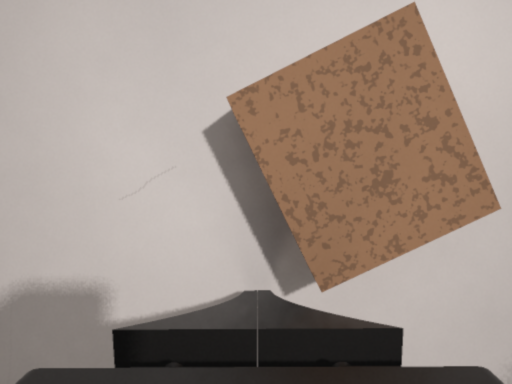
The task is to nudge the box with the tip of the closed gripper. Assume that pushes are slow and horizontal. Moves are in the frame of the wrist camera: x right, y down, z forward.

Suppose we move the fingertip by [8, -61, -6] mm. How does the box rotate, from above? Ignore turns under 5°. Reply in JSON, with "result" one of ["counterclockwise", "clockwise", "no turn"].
{"result": "clockwise"}
